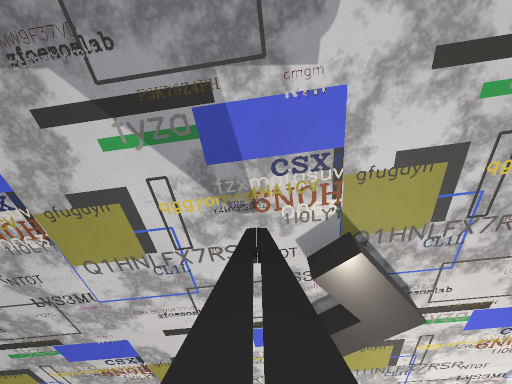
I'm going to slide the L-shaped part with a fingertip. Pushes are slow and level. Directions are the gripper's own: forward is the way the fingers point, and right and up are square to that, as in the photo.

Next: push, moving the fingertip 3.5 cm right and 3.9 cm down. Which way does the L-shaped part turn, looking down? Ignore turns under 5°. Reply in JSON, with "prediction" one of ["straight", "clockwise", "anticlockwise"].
{"prediction": "straight"}

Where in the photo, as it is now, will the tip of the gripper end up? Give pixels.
(317, 283)

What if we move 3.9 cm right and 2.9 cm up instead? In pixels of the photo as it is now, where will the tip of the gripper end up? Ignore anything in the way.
(346, 179)

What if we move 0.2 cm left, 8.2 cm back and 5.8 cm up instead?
(230, 356)
